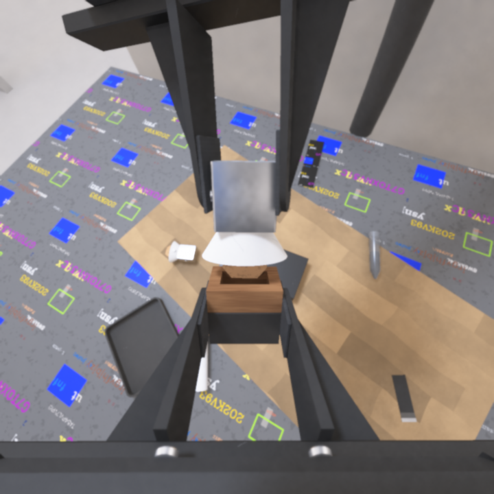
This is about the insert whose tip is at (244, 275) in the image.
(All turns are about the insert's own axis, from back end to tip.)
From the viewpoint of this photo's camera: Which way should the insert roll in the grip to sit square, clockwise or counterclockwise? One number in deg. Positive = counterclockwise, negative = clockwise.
-16
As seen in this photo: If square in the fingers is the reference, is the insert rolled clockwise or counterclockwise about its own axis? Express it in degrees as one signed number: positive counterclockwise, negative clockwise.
16
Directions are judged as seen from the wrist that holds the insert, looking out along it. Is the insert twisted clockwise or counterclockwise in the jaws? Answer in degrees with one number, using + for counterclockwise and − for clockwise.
16
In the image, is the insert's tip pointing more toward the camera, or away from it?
away
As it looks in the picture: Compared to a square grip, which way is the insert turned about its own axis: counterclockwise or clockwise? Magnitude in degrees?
16° counterclockwise
